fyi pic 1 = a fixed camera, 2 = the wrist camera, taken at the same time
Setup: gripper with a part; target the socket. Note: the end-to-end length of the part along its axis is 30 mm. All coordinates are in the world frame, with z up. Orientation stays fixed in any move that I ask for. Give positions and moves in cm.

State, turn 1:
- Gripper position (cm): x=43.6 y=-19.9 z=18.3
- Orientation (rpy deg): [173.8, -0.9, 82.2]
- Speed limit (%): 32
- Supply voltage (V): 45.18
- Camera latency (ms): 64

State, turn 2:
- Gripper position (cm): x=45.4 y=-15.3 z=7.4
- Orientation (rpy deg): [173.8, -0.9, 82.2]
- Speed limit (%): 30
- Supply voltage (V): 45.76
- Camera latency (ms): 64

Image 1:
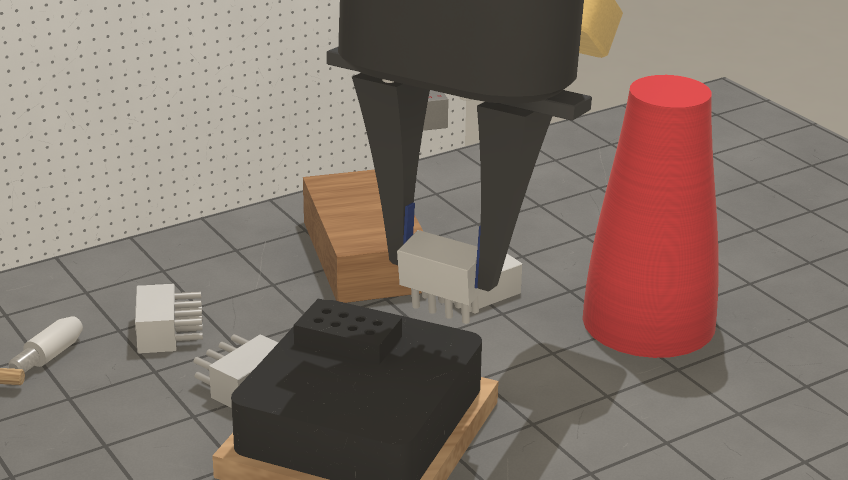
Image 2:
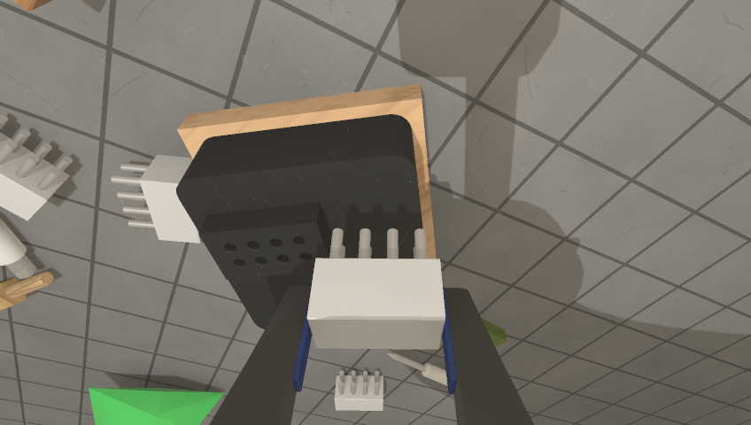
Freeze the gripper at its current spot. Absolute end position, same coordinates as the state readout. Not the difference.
x=45.4 y=-15.3 z=7.4
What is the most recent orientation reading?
[173.8, -0.9, 82.2]
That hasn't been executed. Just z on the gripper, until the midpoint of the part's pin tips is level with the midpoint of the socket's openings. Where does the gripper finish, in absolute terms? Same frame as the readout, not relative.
x=45.4 y=-15.3 z=6.4
